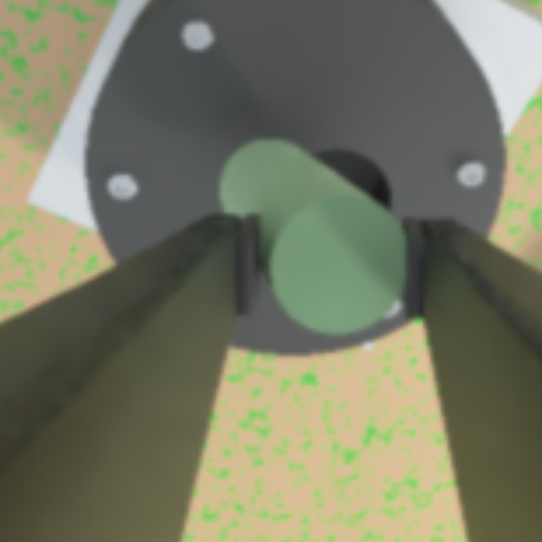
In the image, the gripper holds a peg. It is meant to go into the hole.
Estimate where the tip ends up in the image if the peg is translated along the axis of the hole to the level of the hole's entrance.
(269, 169)
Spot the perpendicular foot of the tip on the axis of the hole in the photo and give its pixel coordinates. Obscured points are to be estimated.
(338, 222)
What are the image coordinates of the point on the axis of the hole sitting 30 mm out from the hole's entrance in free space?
(346, 270)
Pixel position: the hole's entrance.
(335, 202)
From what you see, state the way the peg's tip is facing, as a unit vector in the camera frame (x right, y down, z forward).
[-0.23, -0.20, 0.95]
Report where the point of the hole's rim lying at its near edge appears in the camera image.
(331, 149)
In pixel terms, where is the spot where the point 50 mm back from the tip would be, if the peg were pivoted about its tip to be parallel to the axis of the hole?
(271, 322)
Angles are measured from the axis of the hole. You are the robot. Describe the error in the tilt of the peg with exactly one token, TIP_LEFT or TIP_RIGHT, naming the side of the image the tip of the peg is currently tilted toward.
TIP_LEFT
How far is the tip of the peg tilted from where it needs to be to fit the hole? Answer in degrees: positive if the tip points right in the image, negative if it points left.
-10°
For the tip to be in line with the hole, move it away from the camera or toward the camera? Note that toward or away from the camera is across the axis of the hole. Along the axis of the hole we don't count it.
Away
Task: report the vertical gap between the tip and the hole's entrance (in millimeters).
9.9 mm
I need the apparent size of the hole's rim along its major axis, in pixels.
113 px
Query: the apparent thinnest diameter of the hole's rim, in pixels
102 px
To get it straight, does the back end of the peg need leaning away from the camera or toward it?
Away from the camera
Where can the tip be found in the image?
(269, 188)
